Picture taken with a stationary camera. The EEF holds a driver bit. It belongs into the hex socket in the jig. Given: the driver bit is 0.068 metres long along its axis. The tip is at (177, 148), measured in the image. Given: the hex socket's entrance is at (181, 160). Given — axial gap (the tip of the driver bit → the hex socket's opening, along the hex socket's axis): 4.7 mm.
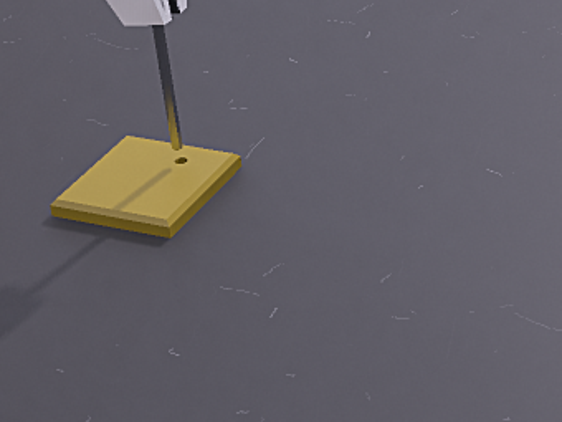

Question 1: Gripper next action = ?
Roll the driver bit 2.0 degrees counterclockwise, as seen from its upper end. Then guide it straight in.

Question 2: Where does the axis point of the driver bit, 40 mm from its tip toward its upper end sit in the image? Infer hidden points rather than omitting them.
(159, 32)

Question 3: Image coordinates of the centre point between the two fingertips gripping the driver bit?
(155, 16)

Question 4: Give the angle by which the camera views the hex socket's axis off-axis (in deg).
60.2 degrees

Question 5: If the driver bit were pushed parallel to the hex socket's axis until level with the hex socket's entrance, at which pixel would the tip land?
(179, 161)

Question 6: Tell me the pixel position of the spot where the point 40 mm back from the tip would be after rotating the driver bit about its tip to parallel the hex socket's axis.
(159, 32)
